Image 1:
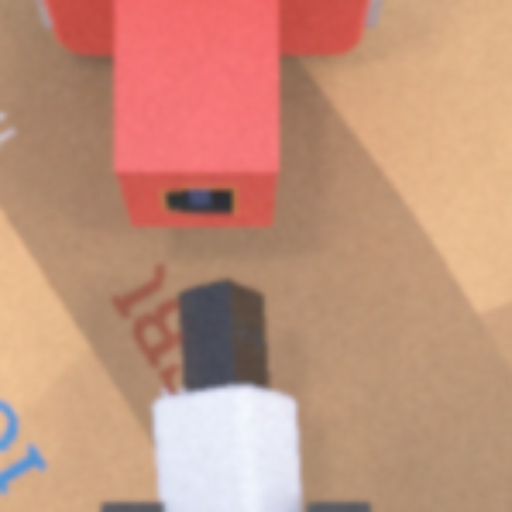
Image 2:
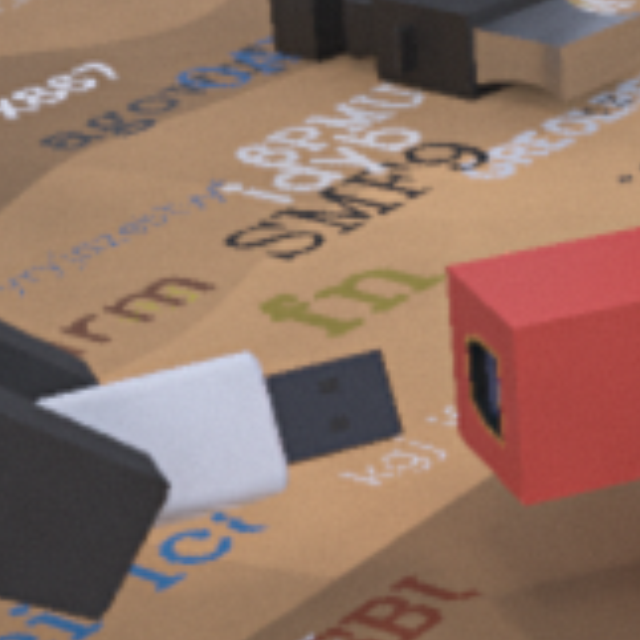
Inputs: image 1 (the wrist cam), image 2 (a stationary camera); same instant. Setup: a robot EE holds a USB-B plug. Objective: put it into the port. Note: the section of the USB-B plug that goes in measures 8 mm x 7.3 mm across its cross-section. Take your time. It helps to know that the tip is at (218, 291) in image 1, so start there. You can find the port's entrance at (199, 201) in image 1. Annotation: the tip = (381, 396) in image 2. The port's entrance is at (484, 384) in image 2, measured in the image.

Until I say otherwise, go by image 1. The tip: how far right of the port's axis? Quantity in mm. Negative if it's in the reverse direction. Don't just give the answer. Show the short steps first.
Tip at (218, 291), port at (199, 201)
Gap along the axis ≈ 10.8 mm
Pushed straight in, it lands at (218, 194)
Its miss has a component of 18.8 px right
Scale that way ≈ 8.87 px/mm
Offset = 18.8 / 8.87 = 2.1 mm
=> 2.1
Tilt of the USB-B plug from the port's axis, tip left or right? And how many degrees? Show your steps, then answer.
Tip at (218, 291)
20 mm back along its center line: (229, 469)
If it were straight, that would be at (218, 470)
The difference has a component of 11.3 px right
At about 8.96 px/mm, that's 11.3 / 8.96 = 1.3 mm
Its tail end leans asin(1.3 / 20) = 4° that way, so its tip points left
=> Left, 4 degrees
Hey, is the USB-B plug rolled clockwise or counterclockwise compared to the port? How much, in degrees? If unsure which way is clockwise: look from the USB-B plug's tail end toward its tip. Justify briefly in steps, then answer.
Across its tip, its midline runs from (190, 297) to (246, 285)
Matched to the port, that would run from (185, 293) to (250, 289)
So it's rolled about 30° counterclockwise
=> Counterclockwise, 30 degrees
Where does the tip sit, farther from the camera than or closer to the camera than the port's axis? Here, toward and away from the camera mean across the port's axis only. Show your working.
Image 1: tip at (218, 291), port at (199, 201)
Image 2: tip at (381, 396), port at (484, 384)
Let g be the gap along the axis, d the offset away from image 1's camera, and s the offset to the right in image 1
s ≈ 2.1 mm
In image 1 it looks 9.5 mm out along the axis: 0.94 g + 0.33 d = 9.5
In image 2 it looks -0.9 mm across the axis (down is positive): 0.89 d + 0.45 s = -0.9
Solving: g = 10.8 mm, d = -2.1 mm
=> Closer
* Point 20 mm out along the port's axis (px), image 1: (199, 377)
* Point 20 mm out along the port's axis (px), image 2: (278, 429)
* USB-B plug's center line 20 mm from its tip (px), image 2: (171, 448)
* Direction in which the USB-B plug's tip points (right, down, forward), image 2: [0.89, -0.22, 0.41]
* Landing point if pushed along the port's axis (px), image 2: (491, 372)
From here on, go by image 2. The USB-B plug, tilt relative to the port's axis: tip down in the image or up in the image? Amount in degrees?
Up, 2 degrees
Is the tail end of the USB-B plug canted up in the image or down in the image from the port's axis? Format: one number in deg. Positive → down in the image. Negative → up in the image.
2
